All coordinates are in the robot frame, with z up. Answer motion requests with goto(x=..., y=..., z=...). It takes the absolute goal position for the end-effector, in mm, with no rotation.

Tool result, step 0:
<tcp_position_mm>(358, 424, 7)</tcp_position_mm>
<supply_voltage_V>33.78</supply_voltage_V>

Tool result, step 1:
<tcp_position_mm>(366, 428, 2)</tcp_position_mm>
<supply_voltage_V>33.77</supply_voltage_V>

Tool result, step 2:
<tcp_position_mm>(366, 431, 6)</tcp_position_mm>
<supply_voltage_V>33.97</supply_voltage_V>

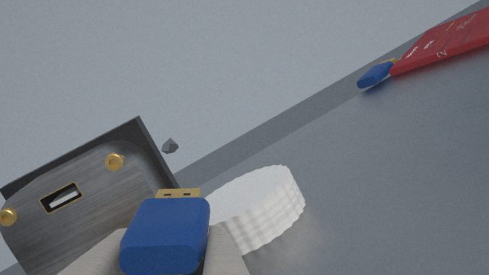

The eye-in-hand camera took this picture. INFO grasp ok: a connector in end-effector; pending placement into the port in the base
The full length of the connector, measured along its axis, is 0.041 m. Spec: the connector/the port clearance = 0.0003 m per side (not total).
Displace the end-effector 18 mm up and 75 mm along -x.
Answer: goto(x=291, y=431, z=24)
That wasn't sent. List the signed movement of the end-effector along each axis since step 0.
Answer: (8, 7, -1)
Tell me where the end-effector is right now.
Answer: (366, 431, 6)
